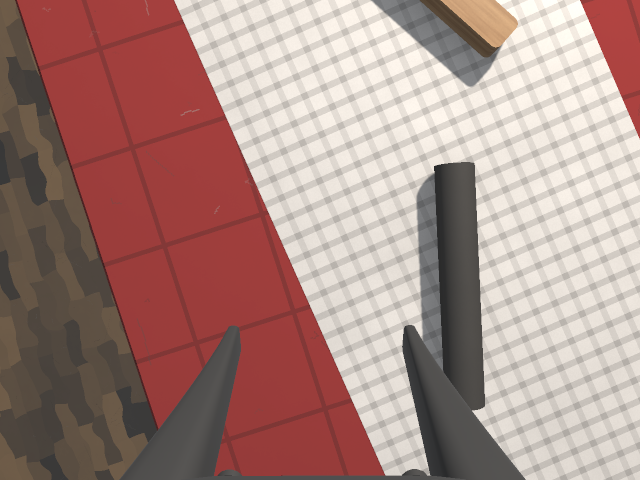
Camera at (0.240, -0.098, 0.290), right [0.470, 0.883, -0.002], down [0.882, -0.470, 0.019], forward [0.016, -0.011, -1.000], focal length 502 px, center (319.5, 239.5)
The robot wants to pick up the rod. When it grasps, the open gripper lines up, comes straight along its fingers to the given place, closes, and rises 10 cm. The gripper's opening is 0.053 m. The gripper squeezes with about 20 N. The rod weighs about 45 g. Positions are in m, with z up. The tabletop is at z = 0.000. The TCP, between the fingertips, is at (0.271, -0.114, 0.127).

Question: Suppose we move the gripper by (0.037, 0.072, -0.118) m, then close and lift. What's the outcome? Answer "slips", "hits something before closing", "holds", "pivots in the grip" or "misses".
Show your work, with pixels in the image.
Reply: Open fingertips: (418, 290) and (513, 290)
Their height above the table: 0.009 m
Way in: clear.
The fingers overlap it by 0.016 m from their tips.
Width at the pads: 0.021 m
Once gripped, the pads press on it head-on.
Weight: about 45 g
Center of mass: (459, 284)
The pads can hold that.
Answer: holds
